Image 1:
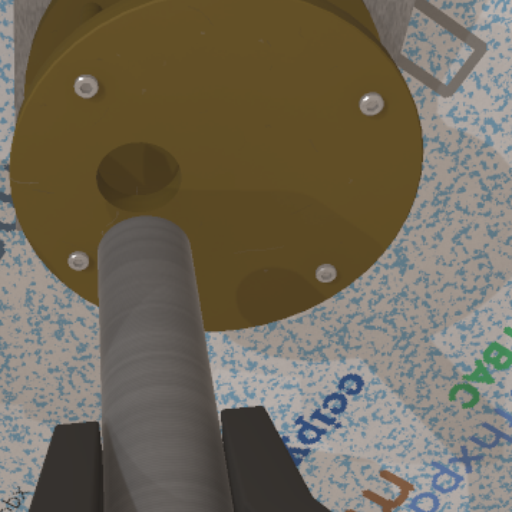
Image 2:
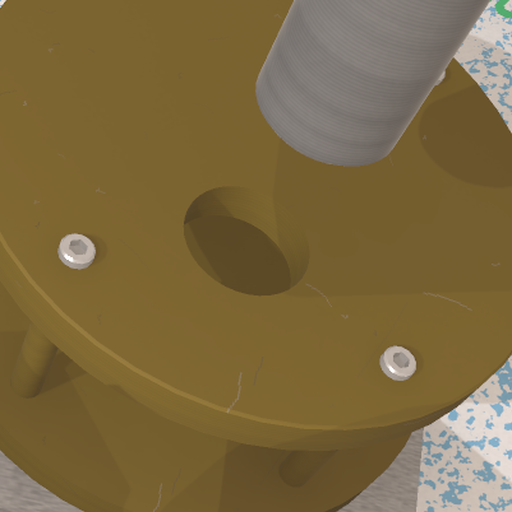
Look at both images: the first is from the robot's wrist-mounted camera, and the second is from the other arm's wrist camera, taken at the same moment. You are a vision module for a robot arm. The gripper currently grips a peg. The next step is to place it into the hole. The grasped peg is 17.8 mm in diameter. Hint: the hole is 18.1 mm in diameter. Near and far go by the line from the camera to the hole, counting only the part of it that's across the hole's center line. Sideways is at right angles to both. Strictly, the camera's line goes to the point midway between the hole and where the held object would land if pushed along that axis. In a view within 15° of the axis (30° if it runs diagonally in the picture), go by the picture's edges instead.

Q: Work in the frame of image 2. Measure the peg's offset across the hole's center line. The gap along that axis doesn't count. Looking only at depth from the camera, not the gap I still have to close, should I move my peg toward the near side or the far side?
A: Toward the near side.
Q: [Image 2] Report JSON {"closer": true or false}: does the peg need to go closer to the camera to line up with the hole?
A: {"closer": true}
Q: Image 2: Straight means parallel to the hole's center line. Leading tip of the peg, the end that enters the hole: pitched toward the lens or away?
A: Toward the lens
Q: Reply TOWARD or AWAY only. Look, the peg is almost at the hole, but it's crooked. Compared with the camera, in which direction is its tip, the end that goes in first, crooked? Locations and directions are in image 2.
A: TOWARD
